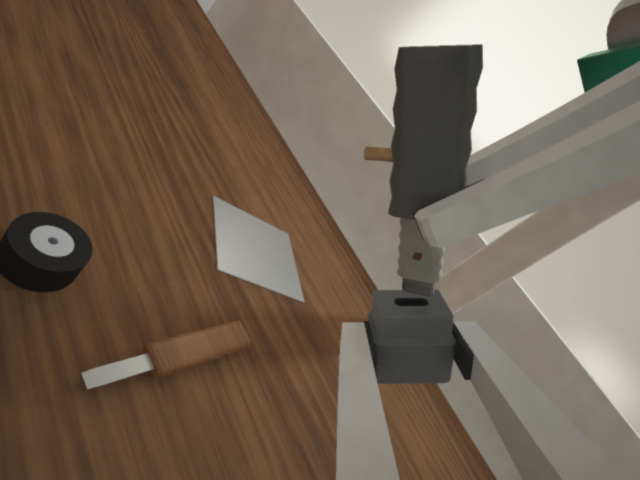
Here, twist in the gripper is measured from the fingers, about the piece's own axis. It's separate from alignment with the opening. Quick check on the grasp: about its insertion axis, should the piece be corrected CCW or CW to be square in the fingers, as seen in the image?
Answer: CCW
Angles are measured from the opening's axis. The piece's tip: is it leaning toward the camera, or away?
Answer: away
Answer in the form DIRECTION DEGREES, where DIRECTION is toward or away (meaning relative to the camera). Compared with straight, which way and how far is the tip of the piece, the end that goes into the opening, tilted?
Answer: away 6
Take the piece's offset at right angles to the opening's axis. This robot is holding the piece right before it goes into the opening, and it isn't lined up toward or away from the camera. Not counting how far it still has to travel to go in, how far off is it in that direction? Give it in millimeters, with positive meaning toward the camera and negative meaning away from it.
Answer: +1.3 mm
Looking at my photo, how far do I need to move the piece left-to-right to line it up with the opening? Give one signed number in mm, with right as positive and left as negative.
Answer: -1.6 mm
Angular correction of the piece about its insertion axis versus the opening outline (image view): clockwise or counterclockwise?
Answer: counterclockwise
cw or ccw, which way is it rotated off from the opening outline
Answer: cw
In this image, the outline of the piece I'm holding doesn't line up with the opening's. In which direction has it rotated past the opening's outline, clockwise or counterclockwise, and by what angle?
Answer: Clockwise, 25°.
